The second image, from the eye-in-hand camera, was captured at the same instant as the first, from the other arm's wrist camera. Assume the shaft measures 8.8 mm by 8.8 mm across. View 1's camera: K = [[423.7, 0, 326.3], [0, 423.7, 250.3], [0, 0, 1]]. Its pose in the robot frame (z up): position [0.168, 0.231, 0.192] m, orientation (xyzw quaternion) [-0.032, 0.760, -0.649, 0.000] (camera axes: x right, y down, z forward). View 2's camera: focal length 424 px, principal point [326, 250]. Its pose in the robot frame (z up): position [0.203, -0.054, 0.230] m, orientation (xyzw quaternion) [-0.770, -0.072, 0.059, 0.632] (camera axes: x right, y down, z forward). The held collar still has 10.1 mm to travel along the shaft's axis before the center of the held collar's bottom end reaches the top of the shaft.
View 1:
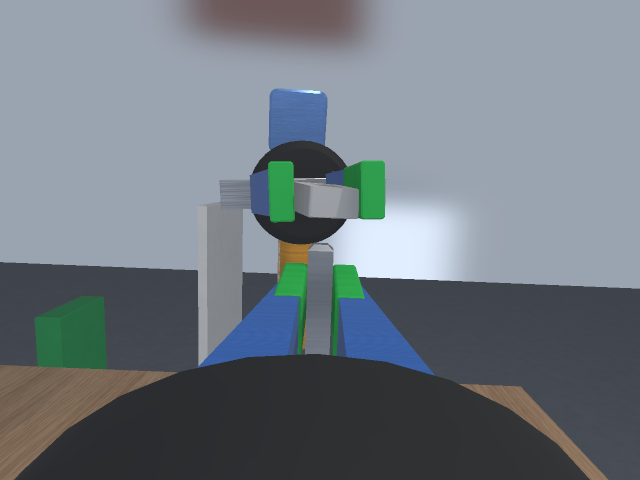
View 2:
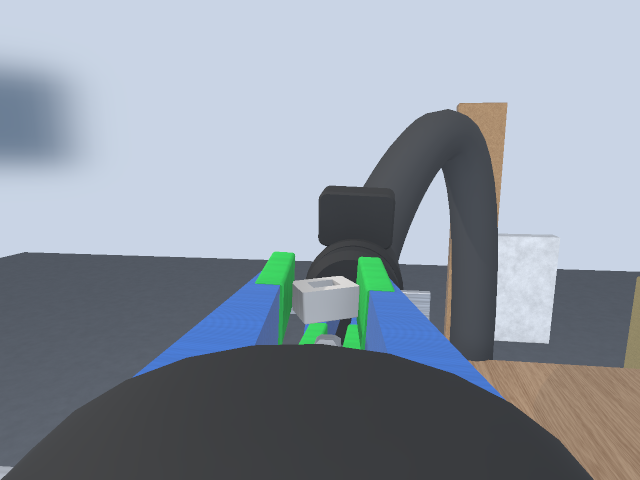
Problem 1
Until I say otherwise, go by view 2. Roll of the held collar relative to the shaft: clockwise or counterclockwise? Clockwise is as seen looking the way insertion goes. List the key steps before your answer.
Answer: Across its lower end, its midline runs from [297, 316] to [351, 309]
Matched to the shaft, that would run from [297, 313] to [353, 312]
So it's rolled about 24° counterclockwise
=> counterclockwise

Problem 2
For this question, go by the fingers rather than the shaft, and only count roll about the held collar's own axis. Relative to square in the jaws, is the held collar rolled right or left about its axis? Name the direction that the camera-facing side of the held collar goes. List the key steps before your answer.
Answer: Across its lower end, its midline runs from [297, 316] to [351, 309]
Square in the fingers, that would run from [297, 314] to [353, 311]
So it's rolled about 17° right
=> right

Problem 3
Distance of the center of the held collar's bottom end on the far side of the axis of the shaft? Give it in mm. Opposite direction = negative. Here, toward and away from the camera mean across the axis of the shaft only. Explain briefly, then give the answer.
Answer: View 2: lower end at [325, 313], shaft at [327, 337]
View 1: lower end at [323, 214], shaft at [321, 243]
Let g be the gap along the axis, d the offset away from view 2's camera, and s the offset to the right in view 2
s ≈ -0.8 mm
In view 2 it looks 8.0 mm out along the axis: 0.92 g + 0.39 d = 8.0
In view 1 it looks 10.6 mm out along the axis: 0.99 g - 0.14 d - 0.02 s = 10.6
Solving: g = 10.2 mm, d = -3.5 mm
=> -3.5

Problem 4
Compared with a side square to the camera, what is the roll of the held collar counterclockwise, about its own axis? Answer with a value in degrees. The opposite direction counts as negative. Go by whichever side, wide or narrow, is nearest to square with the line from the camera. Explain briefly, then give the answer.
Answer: Across its lower end, its midline runs from [297, 316] to [351, 309]
Square to the camera, that would run from [297, 314] to [353, 311]
So it's rolled about 16° counterclockwise
=> 16

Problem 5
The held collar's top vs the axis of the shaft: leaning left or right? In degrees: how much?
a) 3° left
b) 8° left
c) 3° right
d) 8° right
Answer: a

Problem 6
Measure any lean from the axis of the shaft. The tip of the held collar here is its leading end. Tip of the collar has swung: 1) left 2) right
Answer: 2

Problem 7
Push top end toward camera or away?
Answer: toward

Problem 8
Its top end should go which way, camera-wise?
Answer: Toward the camera.
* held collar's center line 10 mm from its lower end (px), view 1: [325, 186]
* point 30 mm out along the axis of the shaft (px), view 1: [324, 156]
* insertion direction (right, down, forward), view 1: [-0.04, 0.99, 0.16]
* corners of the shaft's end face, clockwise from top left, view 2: [321, 334], [334, 334], [333, 340], [319, 339]
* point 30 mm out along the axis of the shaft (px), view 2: [327, 253]
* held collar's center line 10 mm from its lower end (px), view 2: [323, 284]
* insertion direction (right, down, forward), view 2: [0.00, 0.98, 0.20]
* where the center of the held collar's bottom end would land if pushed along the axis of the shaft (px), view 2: [325, 341]
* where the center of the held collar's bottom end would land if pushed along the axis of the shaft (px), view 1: [322, 242]
